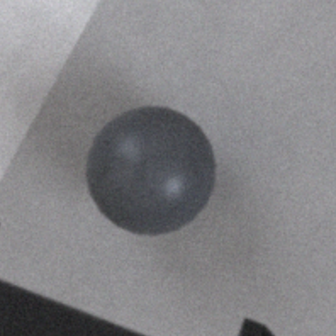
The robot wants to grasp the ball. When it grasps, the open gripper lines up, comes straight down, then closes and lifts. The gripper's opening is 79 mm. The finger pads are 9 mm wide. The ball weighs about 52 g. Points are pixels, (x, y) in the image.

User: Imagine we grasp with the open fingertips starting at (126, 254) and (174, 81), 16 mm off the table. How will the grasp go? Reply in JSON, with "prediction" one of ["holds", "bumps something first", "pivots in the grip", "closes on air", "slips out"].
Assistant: {"prediction": "holds"}
